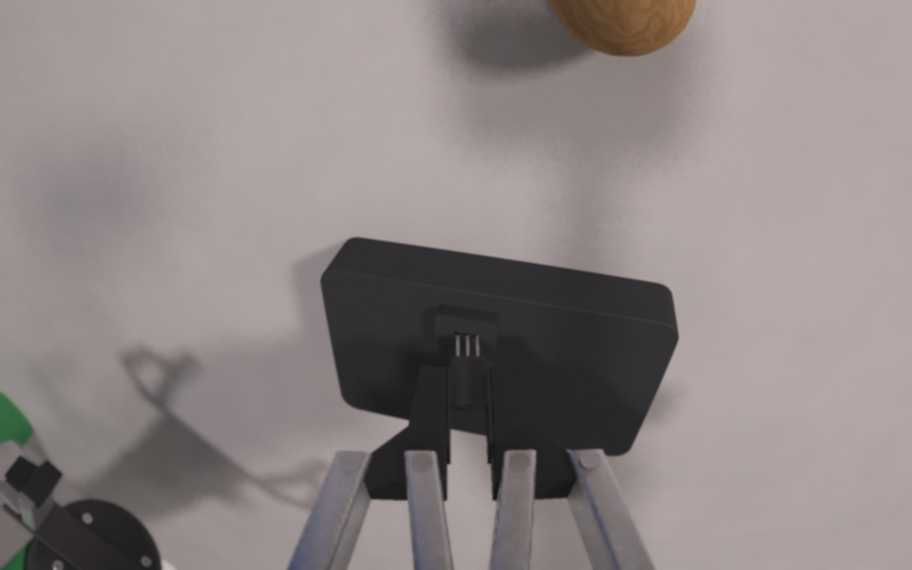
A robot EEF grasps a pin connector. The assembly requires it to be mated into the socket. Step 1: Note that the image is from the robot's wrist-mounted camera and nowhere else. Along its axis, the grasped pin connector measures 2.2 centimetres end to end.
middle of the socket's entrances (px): [465, 335]
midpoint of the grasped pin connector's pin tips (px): [467, 336]
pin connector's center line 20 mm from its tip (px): [468, 400]
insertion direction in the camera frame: [0.22, -0.60, 0.77]

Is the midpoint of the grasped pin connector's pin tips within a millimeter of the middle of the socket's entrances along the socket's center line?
yes
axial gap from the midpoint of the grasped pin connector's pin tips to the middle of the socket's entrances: 1 mm
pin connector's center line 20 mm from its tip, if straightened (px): [450, 392]
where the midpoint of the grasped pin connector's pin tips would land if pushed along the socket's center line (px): [468, 334]

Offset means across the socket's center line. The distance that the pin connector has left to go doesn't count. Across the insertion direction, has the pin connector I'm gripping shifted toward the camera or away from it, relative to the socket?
It has shifted toward the camera.

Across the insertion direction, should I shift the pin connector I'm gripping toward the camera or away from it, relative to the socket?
I should shift it away from the camera.

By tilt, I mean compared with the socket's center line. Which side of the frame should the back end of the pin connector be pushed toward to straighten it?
Left

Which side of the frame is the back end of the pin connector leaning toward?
Right

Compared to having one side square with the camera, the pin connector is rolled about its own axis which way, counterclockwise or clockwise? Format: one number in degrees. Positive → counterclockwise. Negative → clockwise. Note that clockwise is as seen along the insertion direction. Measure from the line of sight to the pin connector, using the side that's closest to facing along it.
-2

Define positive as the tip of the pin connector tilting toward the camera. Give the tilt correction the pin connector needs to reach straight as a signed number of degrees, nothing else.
-5
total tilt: 15°
